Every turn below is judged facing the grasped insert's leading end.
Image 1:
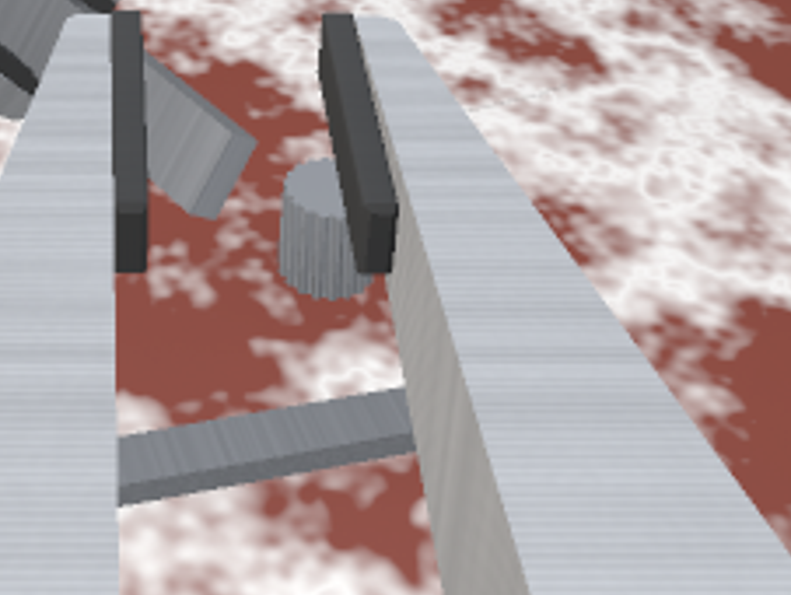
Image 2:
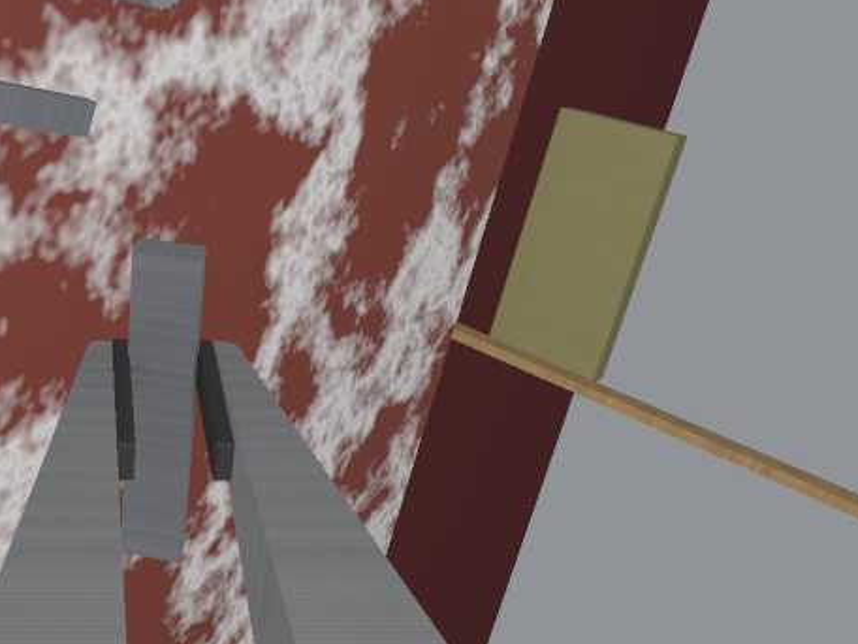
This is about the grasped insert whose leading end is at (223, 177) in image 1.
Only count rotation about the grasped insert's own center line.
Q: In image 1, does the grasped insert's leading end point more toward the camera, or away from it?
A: toward
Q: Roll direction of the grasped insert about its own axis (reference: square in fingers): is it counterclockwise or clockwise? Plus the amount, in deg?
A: counterclockwise, 14 degrees
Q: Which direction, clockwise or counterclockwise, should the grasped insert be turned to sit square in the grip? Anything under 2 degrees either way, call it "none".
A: clockwise
